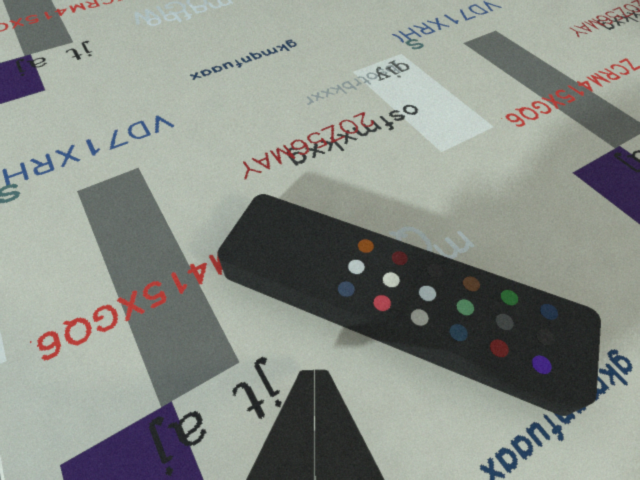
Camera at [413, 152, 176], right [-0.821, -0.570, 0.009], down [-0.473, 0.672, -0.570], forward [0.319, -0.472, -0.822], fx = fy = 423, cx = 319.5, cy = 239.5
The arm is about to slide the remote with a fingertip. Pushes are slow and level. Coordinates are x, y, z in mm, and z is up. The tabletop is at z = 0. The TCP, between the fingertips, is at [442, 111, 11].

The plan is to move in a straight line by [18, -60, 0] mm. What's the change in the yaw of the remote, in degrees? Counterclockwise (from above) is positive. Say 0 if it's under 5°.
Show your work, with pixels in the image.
The push goes from [314, 374] to [356, 246].
In the image, it goes mostly up.
The center of mass is at [396, 292].
The push's line passes left of the center of mass.
Pushing up, left of the center of mass, turns it clockwise.
Answer: -25

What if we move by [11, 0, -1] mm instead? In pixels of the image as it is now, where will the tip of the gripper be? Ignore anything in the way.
[291, 358]
